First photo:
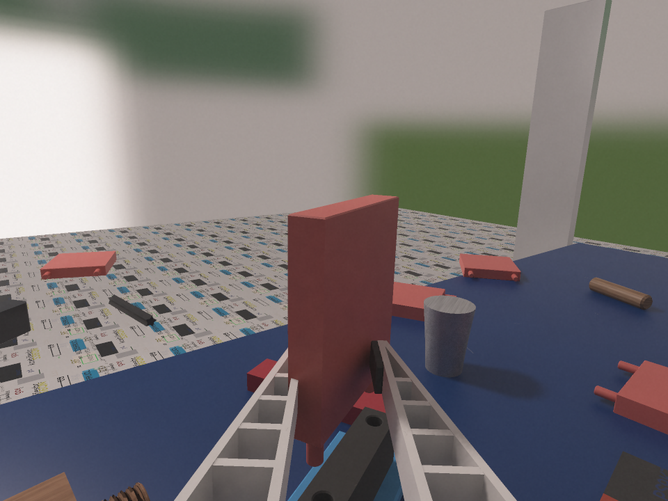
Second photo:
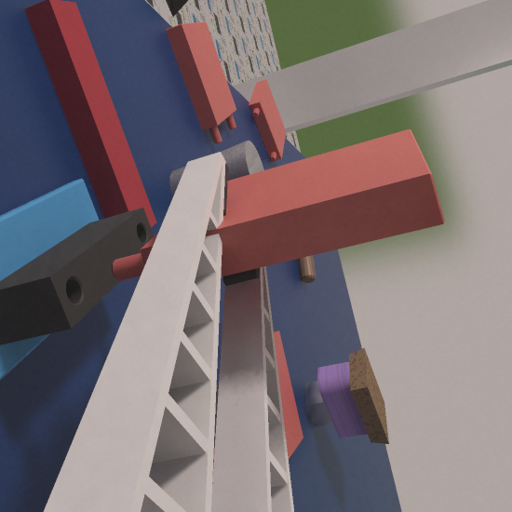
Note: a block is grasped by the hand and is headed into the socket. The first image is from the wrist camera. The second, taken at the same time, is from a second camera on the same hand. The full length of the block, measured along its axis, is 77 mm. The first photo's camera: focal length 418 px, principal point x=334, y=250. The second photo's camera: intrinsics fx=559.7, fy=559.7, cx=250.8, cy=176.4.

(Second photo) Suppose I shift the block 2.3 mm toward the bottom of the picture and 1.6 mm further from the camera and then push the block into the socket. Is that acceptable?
Yes. It's already straight, so go ahead.

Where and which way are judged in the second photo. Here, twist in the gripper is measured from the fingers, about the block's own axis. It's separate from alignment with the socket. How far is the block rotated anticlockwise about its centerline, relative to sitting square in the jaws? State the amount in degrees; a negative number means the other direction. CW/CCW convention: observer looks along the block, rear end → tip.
-27
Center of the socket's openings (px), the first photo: x=352, y=455
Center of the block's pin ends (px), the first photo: x=345, y=421
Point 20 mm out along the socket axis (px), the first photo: x=354, y=405
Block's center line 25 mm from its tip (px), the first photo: x=347, y=356
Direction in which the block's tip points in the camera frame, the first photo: [-0.03, 0.97, 0.24]
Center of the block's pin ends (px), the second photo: x=150, y=239
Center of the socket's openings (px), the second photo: x=113, y=258
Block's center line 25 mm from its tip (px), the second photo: x=231, y=218
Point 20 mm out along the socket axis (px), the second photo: x=174, y=241
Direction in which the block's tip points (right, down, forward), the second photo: [-0.93, 0.26, 0.26]
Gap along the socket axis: 13.6 mm
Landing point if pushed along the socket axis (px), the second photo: x=108, y=251
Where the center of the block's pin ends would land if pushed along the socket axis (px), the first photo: x=344, y=454
